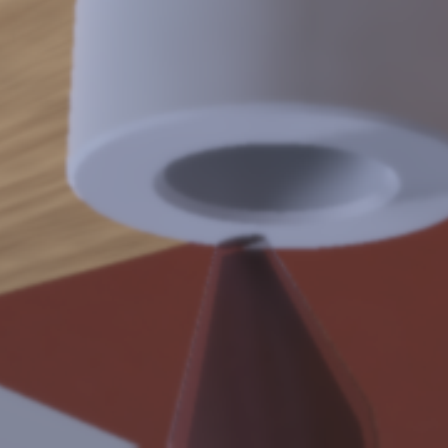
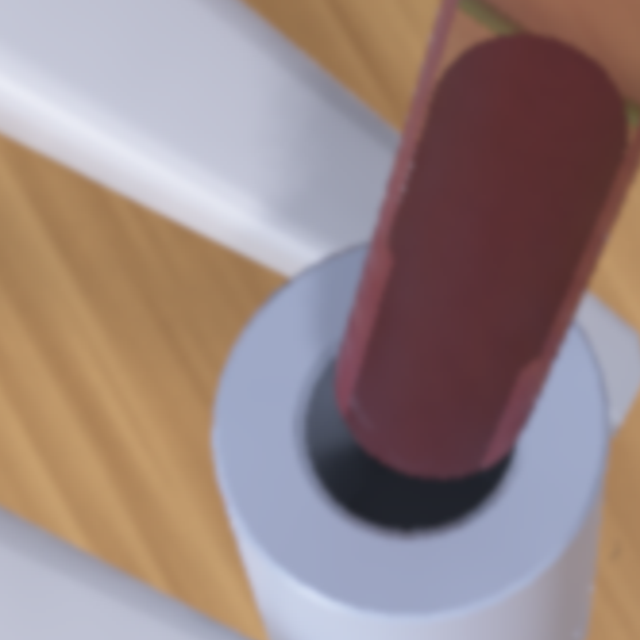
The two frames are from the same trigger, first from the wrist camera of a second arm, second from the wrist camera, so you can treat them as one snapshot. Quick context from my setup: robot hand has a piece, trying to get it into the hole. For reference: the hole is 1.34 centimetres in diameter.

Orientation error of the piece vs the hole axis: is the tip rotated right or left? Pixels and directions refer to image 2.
left

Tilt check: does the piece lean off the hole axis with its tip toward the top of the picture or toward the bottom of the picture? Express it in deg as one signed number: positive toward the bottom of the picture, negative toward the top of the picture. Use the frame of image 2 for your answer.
6.7

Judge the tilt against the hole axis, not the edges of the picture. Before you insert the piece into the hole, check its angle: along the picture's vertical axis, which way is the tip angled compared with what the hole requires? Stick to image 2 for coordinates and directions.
Down

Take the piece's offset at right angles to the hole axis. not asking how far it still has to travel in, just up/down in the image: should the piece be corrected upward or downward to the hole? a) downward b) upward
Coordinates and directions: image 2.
b

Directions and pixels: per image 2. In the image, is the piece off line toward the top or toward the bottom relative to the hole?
Toward the bottom
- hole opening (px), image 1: [276, 186]
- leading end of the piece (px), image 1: [240, 241]
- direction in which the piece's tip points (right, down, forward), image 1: [-0.17, -0.89, 0.42]
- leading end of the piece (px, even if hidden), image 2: [411, 448]
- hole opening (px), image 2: [411, 423]
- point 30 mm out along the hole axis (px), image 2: [397, 277]
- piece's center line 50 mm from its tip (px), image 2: [547, 74]
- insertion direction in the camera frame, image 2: [-0.05, 0.43, 0.90]
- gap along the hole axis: 0.0030 m
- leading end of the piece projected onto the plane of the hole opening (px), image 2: [413, 460]
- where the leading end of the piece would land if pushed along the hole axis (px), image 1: [241, 192]
